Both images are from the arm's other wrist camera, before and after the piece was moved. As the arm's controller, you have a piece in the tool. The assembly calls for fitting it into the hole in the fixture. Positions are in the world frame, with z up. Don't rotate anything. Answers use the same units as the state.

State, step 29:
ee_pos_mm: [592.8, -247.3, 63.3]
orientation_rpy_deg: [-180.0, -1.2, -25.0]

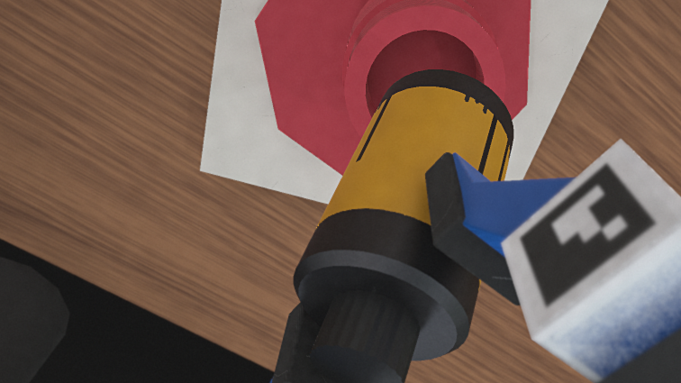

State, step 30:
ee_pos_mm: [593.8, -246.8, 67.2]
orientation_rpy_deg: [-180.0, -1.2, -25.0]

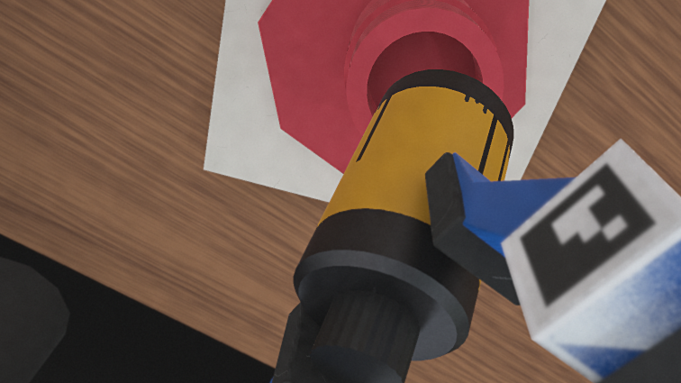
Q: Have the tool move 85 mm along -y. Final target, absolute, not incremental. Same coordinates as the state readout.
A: [593.8, -331.8, 67.2]
